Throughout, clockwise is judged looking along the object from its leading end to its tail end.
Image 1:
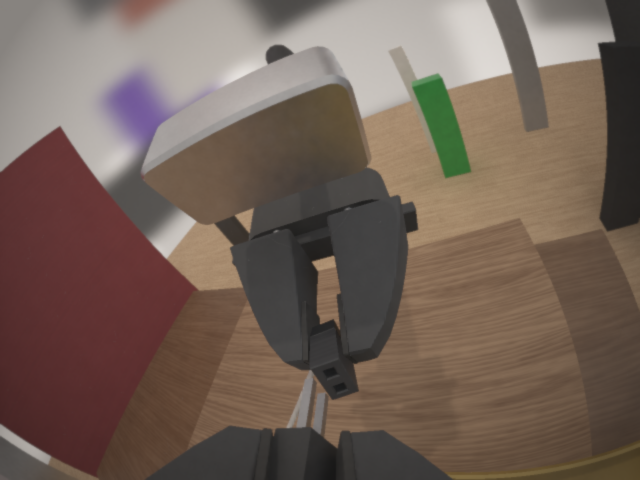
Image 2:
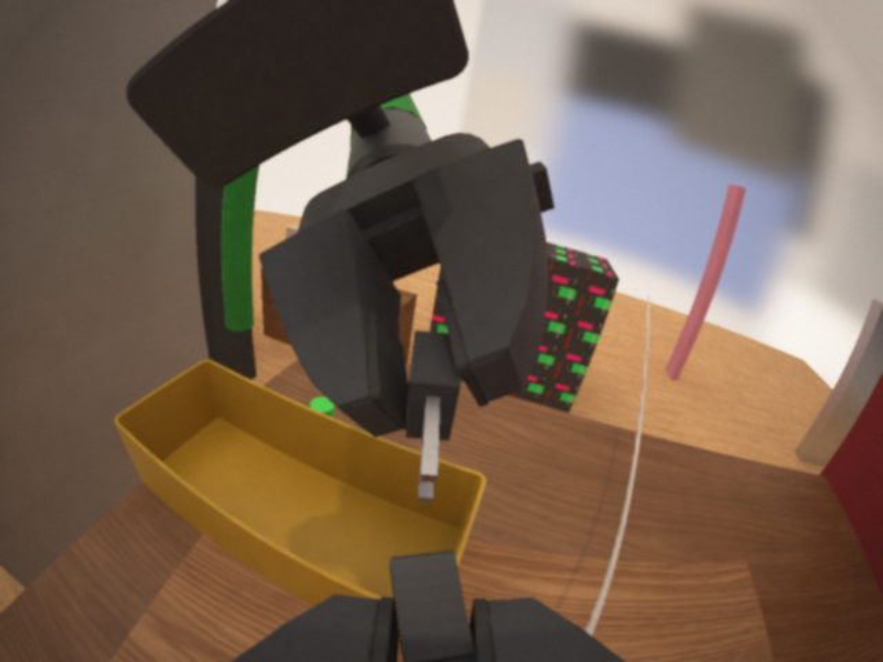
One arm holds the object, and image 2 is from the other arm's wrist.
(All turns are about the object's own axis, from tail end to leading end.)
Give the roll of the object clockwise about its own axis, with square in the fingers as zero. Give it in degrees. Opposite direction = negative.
+27
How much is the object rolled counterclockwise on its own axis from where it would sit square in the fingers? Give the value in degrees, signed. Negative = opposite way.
-27
